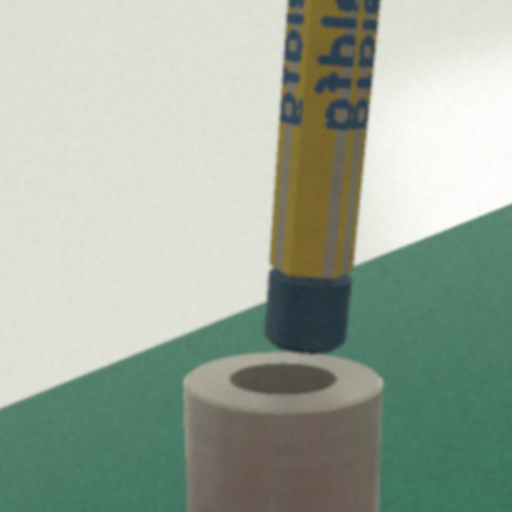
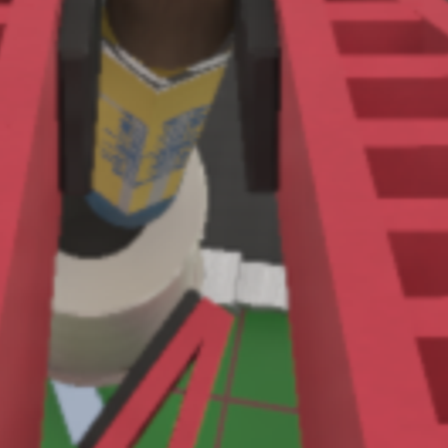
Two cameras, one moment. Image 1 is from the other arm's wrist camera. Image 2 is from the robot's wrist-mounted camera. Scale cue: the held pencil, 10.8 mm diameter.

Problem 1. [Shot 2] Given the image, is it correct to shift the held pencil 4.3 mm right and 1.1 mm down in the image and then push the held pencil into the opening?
No. That move goes the wrong way. Tilt the held pencil's rear end 5.1° up in the image, pivoting on its leading end. Shift the held pencil 4.3 mm left and 1.1 mm down in the image. Then guide it straight in.
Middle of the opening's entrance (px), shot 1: (283, 378)
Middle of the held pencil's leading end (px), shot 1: (304, 343)
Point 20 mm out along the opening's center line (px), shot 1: (283, 222)
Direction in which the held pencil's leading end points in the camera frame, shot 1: [-0.07, 0.93, 0.36]
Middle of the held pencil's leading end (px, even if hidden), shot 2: (130, 177)
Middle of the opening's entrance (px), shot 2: (91, 195)
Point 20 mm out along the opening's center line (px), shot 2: (90, 148)
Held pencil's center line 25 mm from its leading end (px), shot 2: (140, 136)
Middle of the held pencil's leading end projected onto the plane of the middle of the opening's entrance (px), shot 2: (130, 186)
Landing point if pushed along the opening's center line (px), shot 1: (304, 370)
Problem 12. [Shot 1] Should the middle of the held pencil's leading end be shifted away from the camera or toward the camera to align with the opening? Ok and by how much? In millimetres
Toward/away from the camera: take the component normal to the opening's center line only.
Toward, 3.5 mm
